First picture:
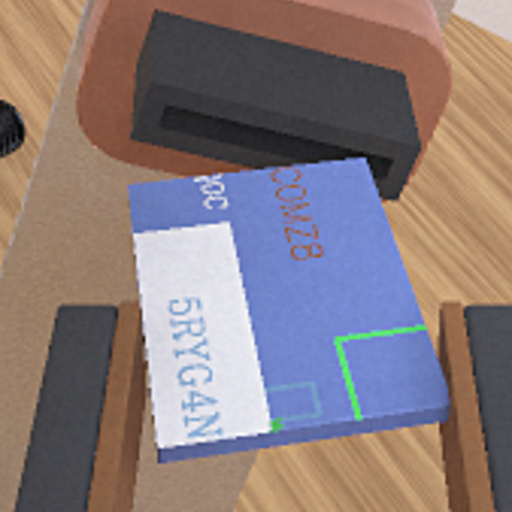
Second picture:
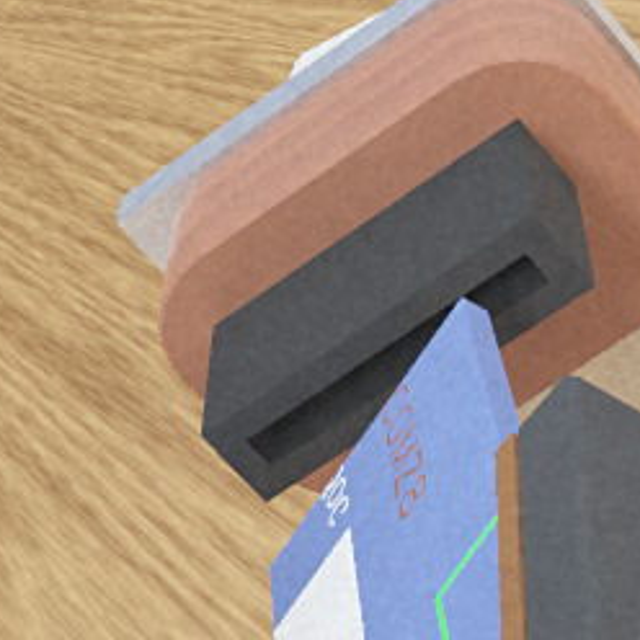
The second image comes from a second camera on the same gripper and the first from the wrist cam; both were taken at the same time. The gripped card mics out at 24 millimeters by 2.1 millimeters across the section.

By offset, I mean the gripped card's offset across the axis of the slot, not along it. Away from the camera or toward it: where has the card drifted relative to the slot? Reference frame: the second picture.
Away from it
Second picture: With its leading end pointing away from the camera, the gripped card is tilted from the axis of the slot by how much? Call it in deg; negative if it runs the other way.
5.1
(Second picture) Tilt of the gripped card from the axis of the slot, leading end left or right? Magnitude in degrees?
4.7 deg left
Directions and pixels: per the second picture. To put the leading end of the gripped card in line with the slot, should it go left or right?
Right
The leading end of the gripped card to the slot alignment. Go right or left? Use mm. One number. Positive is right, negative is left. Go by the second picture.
1.4
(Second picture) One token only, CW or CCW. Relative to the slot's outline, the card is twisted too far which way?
CCW
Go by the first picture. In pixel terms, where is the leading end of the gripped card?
x=248, y=178
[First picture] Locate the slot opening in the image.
x=277, y=143
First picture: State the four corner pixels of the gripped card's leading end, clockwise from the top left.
x=127, y=183, x=364, y=156, x=364, y=172, x=128, y=200
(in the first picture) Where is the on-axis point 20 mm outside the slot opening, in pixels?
x=288, y=279
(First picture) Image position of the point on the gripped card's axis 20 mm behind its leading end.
x=282, y=324
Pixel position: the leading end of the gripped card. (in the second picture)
x=376, y=439
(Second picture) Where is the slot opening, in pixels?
x=395, y=362
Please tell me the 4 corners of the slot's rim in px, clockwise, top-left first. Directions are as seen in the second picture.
x=245, y=440, x=525, y=253, x=550, y=281, x=271, y=466
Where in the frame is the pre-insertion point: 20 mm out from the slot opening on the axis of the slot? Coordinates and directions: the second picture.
x=401, y=553
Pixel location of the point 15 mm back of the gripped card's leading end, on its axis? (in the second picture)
x=398, y=570
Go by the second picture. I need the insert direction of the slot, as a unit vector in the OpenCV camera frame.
[-0.04, -0.37, 0.93]
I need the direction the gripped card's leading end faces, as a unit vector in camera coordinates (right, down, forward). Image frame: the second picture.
[-0.12, -0.28, 0.95]
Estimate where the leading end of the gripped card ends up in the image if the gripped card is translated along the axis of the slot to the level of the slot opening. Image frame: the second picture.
x=376, y=397
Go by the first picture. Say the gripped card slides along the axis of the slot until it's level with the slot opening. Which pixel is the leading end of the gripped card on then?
x=246, y=148
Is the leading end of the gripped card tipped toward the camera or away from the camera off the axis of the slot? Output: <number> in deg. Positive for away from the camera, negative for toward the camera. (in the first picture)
-1.2
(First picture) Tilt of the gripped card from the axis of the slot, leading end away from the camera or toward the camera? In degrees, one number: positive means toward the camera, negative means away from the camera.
1.2
